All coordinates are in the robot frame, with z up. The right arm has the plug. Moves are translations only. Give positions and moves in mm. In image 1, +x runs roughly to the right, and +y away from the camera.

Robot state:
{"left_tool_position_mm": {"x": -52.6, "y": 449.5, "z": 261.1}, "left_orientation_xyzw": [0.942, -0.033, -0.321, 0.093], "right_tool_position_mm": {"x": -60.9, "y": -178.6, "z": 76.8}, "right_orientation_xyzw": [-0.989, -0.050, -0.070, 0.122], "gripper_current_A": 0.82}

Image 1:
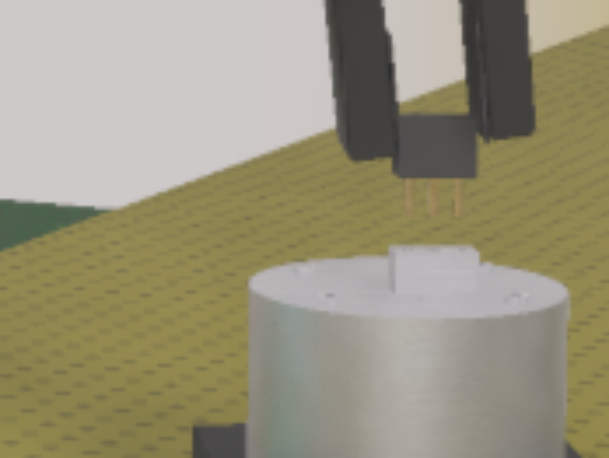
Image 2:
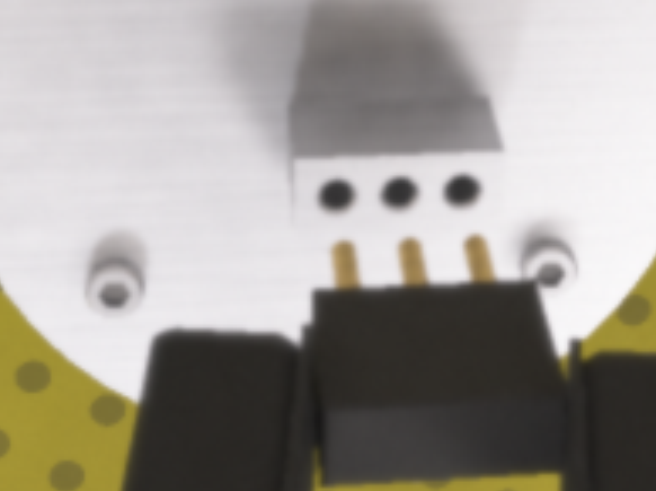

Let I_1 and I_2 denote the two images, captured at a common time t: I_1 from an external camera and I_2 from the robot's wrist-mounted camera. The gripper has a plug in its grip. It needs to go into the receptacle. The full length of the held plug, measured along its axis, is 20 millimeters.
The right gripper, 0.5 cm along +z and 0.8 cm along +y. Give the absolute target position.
{"x": -60.9, "y": -170.6, "z": 81.8}
